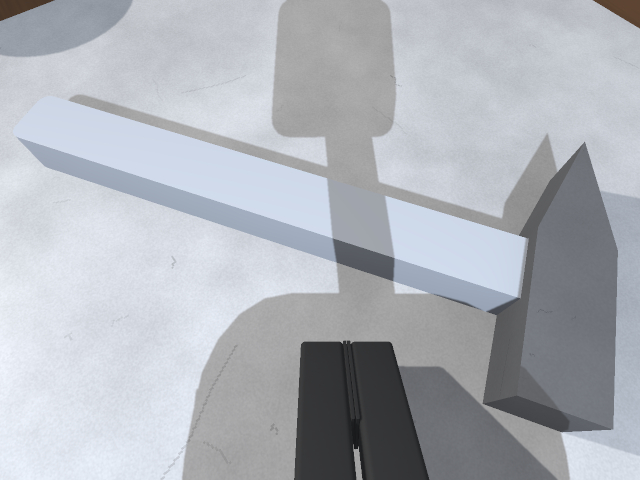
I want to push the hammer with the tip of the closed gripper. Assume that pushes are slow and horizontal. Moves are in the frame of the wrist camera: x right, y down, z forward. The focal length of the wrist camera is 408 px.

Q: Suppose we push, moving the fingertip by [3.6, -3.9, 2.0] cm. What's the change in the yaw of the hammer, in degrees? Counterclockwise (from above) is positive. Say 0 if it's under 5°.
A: -34
